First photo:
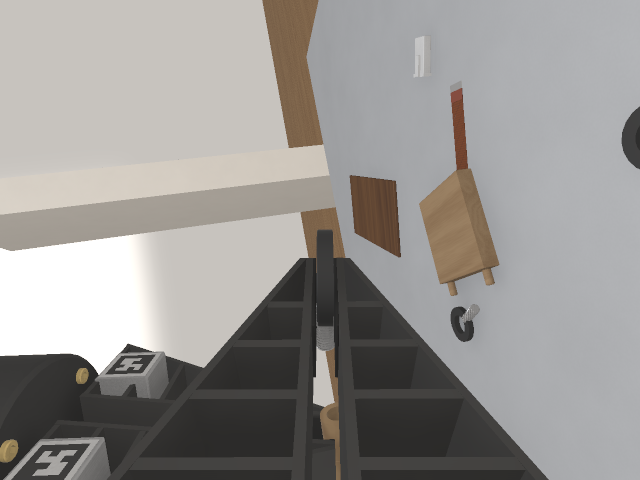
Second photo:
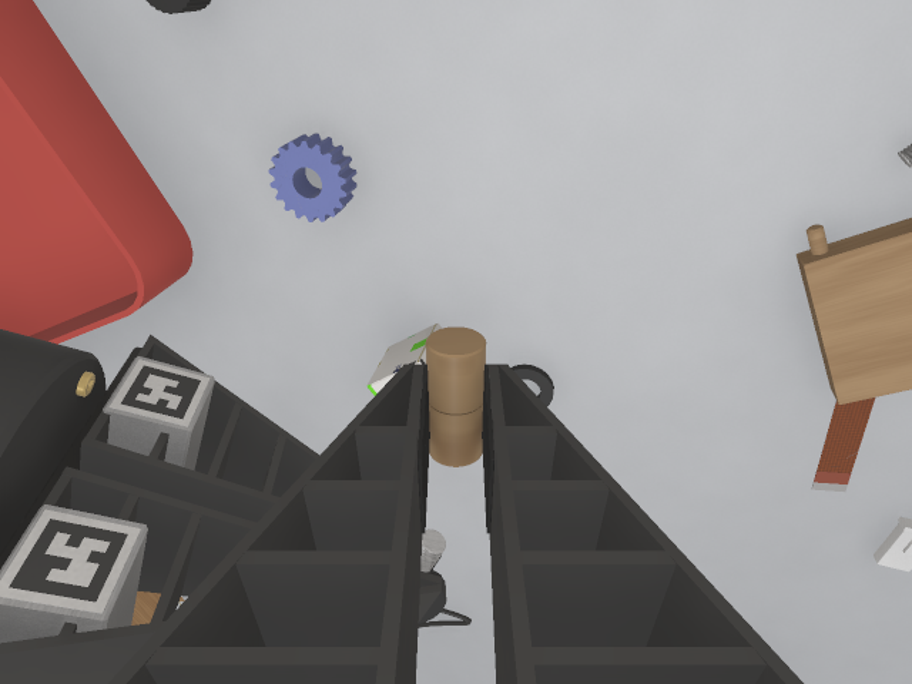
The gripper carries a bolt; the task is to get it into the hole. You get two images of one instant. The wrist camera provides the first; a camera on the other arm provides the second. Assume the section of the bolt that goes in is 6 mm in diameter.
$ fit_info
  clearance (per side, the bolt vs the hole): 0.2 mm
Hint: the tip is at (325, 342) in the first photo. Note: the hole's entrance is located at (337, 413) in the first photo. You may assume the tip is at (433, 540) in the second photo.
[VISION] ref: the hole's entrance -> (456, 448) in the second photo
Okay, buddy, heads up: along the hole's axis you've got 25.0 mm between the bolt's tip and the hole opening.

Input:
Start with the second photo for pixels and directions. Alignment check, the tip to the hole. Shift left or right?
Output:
right
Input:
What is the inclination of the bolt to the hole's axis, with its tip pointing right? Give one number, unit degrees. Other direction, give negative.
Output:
22
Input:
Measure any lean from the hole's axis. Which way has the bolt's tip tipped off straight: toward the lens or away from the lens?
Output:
Toward the lens, by 7°.
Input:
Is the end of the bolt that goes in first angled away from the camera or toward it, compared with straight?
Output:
toward
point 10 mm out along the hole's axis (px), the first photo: (333, 382)
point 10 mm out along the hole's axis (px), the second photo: (456, 487)
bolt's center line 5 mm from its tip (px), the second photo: (425, 553)
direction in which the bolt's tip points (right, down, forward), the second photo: [0.38, -0.74, -0.55]
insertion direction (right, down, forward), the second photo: [0.00, -0.86, -0.50]
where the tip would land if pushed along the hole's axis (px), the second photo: (431, 449)
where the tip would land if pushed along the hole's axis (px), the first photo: (337, 424)
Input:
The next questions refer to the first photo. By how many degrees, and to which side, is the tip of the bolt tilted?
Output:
5° to the left
